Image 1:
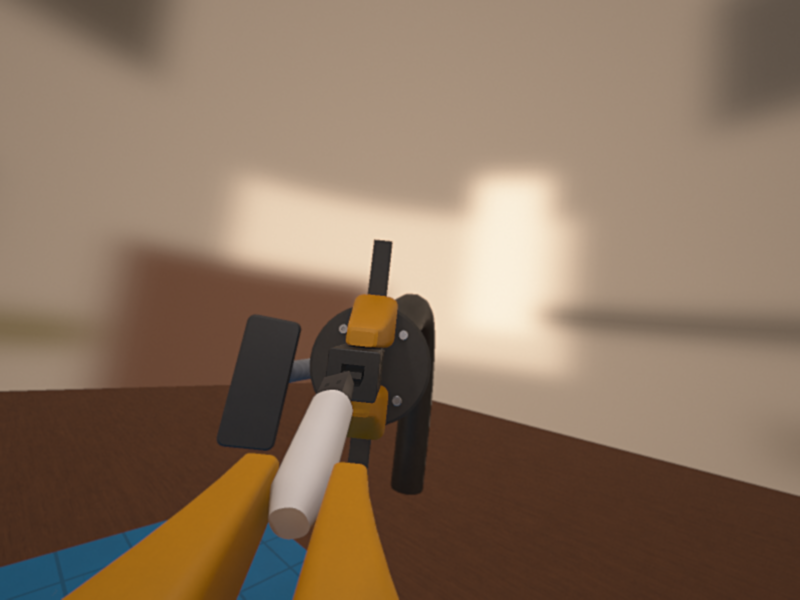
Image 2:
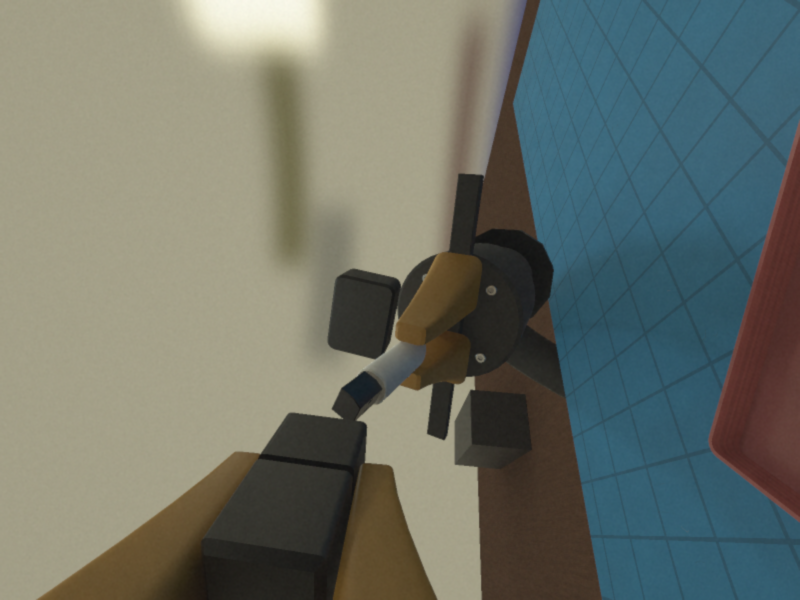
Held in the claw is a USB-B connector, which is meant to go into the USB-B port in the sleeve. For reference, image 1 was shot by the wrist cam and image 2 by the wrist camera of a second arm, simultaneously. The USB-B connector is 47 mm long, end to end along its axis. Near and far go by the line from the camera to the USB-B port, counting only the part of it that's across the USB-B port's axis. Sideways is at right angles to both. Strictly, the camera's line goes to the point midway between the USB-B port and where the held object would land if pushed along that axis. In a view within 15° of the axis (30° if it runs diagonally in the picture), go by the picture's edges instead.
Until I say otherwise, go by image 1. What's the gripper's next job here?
Swing the USB-B connector's rear end 21° toward the top of the picture, pivoting on its tip. Twist it 22° clockwise, as seen from its rear end. Move the USB-B connector 1.3 mm right. Then guide it straight in.
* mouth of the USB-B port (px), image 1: (351, 375)
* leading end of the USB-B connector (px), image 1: (340, 384)
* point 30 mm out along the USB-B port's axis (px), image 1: (335, 391)
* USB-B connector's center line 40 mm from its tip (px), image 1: (301, 490)
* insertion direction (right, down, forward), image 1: [0.00, 0.08, 1.00]
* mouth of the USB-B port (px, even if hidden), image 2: (326, 451)
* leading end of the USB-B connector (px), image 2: (346, 407)
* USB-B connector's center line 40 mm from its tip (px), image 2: (409, 354)
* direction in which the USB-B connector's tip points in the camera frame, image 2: [-0.44, 0.21, -0.87]
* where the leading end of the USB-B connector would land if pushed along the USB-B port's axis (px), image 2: (329, 447)
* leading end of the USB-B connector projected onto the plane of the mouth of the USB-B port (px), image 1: (348, 376)
